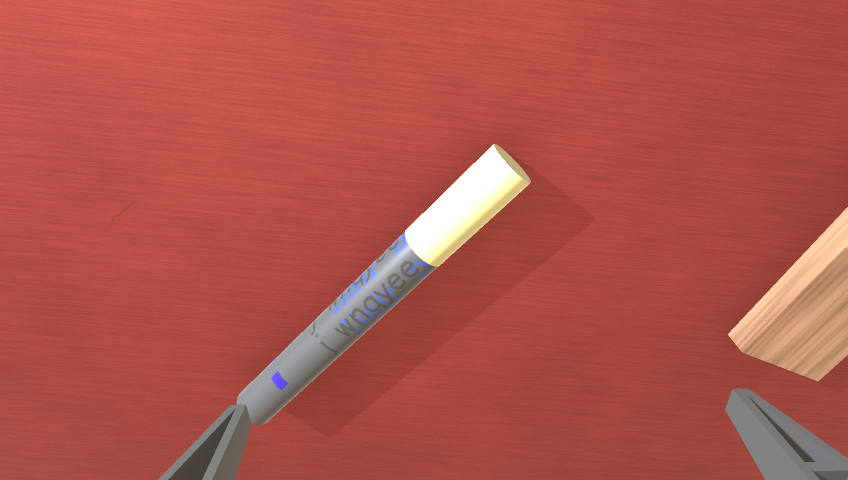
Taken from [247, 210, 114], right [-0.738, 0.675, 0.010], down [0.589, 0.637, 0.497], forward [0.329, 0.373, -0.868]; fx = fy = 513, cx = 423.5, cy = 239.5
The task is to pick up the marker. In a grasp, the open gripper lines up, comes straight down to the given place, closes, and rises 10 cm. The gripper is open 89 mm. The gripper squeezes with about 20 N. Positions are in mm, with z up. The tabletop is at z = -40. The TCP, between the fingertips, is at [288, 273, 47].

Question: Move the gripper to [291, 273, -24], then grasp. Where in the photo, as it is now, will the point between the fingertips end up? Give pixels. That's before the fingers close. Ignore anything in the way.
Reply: [451, 233]

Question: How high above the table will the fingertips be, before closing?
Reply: 16 mm

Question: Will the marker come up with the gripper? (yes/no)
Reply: no

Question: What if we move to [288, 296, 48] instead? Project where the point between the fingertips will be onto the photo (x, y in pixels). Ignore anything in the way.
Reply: [558, 468]
